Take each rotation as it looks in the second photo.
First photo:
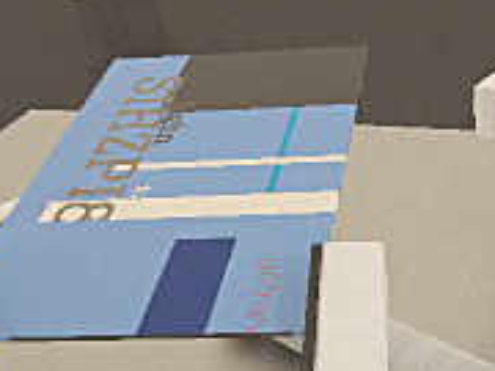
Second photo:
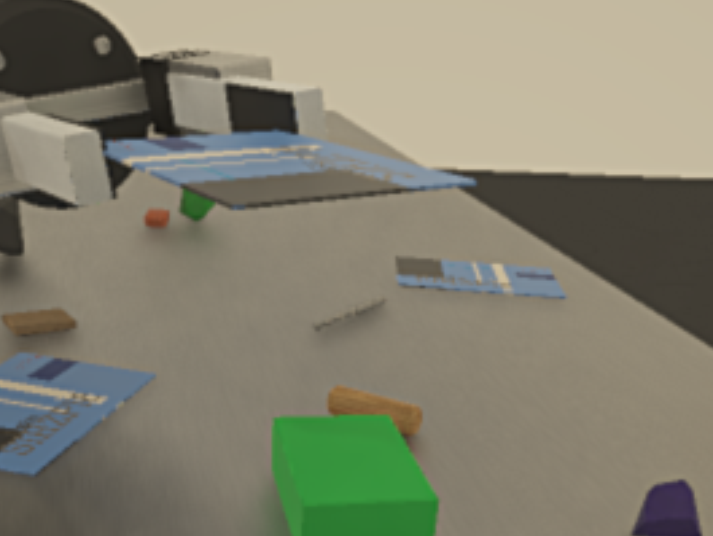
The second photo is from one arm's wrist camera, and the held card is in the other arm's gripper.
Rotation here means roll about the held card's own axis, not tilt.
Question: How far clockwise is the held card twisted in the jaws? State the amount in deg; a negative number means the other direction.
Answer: 6
